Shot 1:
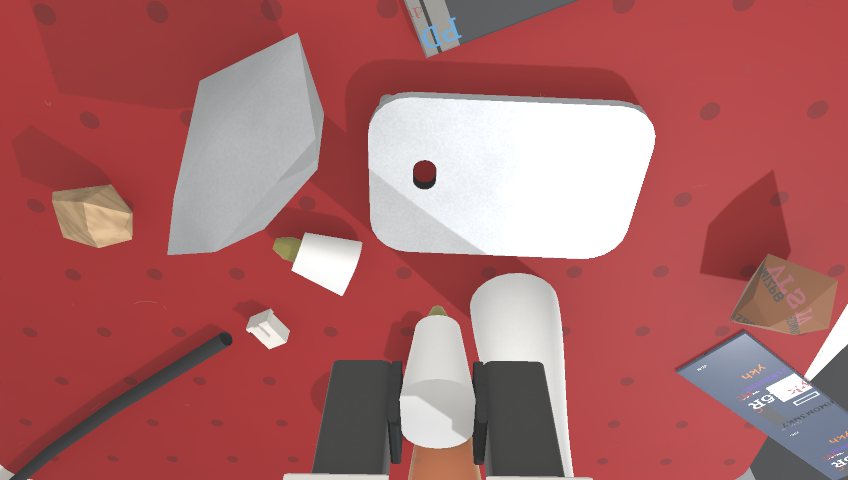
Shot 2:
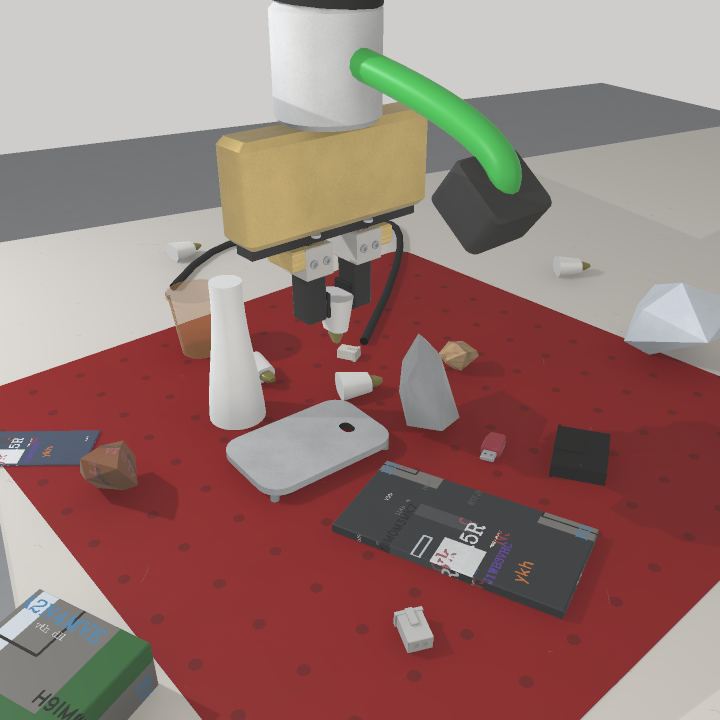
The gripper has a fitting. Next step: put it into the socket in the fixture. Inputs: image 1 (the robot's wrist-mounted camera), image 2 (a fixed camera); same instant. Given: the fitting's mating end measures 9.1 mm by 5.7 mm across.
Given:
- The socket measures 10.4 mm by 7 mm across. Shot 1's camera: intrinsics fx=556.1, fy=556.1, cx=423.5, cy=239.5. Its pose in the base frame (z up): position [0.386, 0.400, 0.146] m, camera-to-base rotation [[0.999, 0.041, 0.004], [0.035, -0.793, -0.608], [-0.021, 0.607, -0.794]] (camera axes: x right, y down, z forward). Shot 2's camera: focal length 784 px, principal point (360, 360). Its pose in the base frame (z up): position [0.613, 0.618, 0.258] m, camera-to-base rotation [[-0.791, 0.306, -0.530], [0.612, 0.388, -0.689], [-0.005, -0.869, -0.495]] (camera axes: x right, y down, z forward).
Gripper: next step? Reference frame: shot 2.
Twist the fitting 2.8 degrees clockwise, as seen from its tail end. Move the fitting 0.005 m to the right. Then push it straight in.
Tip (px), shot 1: (437, 312)
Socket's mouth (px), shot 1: (424, 175)
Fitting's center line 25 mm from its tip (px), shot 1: (437, 400)
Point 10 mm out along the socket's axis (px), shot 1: (423, 192)
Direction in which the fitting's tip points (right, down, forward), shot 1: [0.02, -0.61, 0.79]
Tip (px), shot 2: (335, 341)
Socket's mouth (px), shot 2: (347, 427)
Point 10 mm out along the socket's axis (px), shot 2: (346, 413)
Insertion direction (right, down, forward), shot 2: [0.01, 0.87, 0.49]
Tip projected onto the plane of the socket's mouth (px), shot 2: (337, 427)
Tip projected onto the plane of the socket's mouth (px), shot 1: (438, 183)
